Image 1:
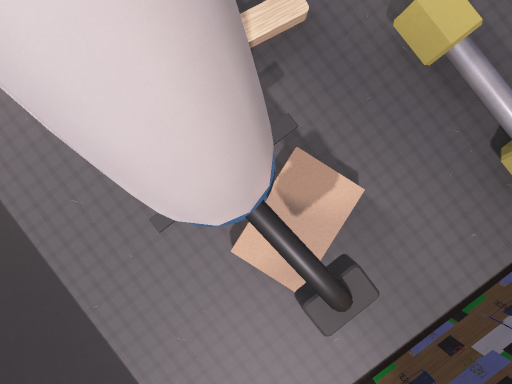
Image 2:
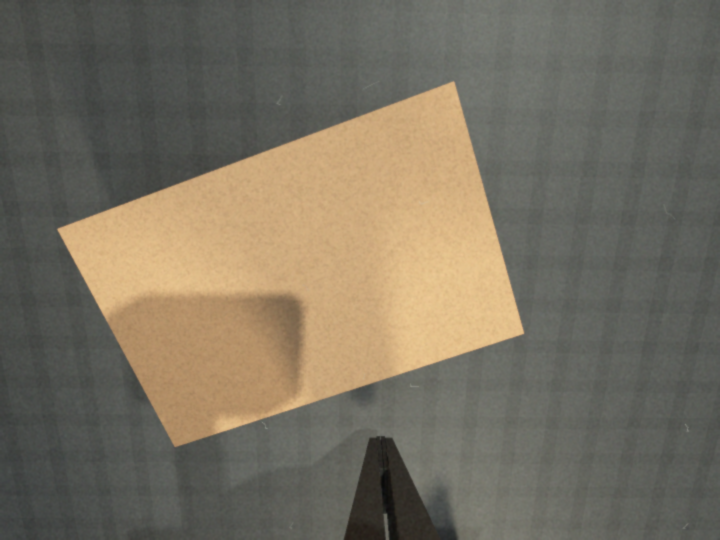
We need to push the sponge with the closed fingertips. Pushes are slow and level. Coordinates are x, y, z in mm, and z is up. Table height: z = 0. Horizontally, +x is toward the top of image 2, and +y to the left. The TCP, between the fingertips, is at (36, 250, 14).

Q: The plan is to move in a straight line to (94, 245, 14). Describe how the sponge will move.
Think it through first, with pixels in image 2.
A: The push goes from (380, 456) to (398, 297).
In image 2, it goes mostly up.
The center of mass is at (305, 268).
The push's line passes right of the center of mass.
Pushing up, right of the center of mass, turns it counterclockwise.
Answer: It slides, and turns counterclockwise by about 20° (seen from above).
